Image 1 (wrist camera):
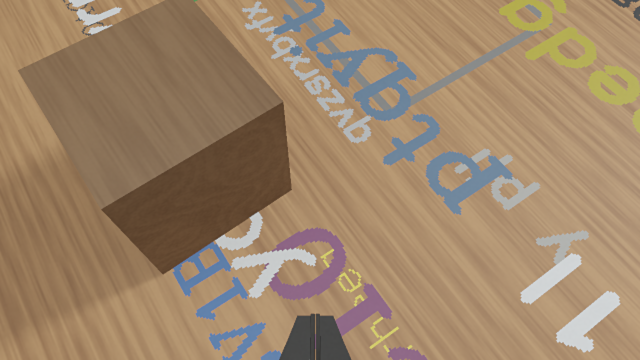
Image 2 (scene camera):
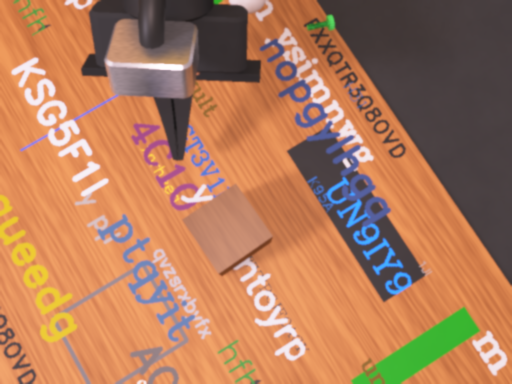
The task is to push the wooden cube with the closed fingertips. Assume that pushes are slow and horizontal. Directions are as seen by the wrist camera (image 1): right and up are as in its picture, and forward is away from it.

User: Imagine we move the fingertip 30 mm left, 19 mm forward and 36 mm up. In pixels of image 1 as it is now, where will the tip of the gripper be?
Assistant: (198, 169)

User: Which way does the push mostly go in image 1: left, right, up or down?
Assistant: up

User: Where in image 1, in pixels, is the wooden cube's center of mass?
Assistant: (173, 138)

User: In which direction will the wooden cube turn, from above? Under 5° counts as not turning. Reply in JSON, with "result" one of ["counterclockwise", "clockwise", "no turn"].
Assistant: {"result": "no turn"}
